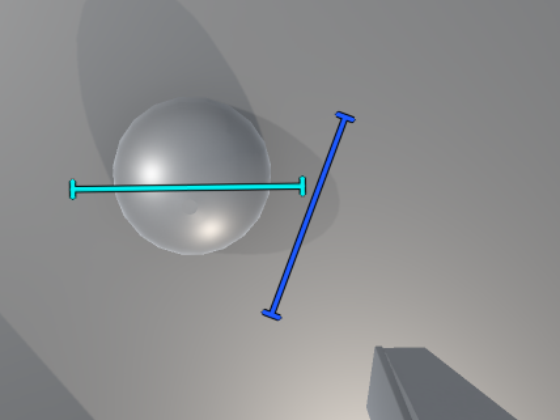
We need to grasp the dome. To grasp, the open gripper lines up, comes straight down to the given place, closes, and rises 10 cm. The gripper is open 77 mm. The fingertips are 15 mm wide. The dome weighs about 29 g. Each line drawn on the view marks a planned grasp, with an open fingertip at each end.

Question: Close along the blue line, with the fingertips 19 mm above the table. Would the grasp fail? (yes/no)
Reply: yes
